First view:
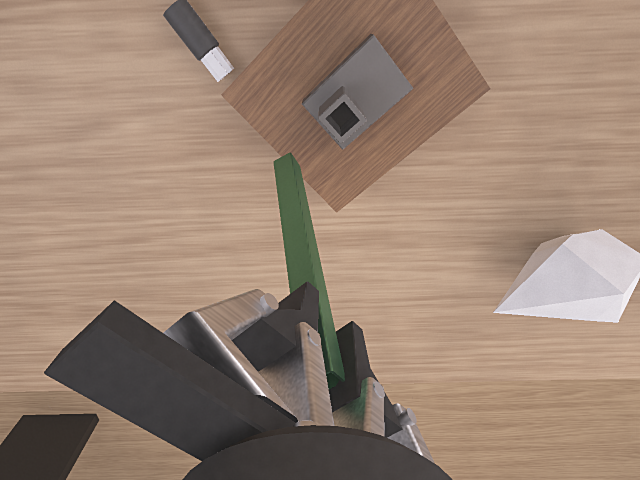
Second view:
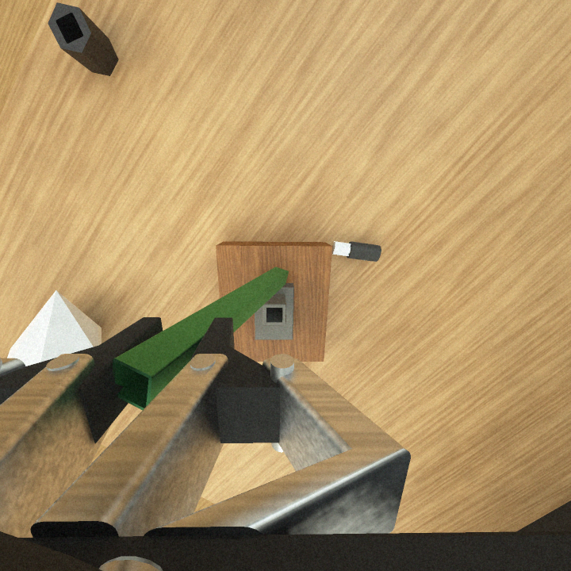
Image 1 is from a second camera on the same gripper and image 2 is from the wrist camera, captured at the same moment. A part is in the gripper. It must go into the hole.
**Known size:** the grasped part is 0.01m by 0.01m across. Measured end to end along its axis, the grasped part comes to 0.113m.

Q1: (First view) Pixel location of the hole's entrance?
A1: (342, 119)
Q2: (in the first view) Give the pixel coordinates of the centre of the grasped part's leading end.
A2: (286, 164)
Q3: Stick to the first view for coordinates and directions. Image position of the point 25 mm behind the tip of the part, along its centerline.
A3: (292, 195)
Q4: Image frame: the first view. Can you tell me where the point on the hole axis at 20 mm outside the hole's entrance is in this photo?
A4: (344, 129)
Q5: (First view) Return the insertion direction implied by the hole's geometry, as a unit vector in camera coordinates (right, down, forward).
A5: [0.00, -0.50, 0.87]
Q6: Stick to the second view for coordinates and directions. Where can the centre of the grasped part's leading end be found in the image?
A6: (280, 275)
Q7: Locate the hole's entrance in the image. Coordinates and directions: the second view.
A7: (274, 315)
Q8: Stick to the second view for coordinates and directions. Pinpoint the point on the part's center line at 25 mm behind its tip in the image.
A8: (267, 284)
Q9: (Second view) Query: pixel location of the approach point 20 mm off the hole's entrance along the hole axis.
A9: (274, 327)
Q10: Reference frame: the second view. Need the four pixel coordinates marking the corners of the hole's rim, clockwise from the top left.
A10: (266, 307), (282, 307), (282, 322), (266, 322)
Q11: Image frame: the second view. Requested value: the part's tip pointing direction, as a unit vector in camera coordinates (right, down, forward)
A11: [0.28, -0.24, 0.93]
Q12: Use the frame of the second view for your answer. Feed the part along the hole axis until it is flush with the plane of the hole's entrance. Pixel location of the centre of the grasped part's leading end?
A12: (280, 272)
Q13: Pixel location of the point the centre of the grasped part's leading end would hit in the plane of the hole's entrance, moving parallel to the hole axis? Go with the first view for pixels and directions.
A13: (288, 158)
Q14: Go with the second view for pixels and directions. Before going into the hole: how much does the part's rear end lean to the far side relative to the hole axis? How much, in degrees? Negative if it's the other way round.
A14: -3
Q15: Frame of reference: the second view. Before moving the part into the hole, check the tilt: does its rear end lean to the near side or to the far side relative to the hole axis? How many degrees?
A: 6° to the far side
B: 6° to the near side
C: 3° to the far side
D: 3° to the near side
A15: D
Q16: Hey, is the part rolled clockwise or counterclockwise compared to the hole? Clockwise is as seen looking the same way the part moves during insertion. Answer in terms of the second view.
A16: clockwise
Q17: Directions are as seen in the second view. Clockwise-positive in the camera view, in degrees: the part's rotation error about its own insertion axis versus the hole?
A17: 14°
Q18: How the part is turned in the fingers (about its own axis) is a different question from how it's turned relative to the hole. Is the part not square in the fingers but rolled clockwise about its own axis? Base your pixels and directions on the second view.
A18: yes
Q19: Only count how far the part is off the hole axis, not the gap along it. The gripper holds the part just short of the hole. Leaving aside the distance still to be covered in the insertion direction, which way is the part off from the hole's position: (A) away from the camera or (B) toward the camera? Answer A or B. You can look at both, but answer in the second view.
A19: B
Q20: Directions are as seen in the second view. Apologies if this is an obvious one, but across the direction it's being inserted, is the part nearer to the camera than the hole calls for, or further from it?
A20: nearer
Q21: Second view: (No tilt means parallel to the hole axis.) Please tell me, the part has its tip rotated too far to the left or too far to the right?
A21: Too far to the right.
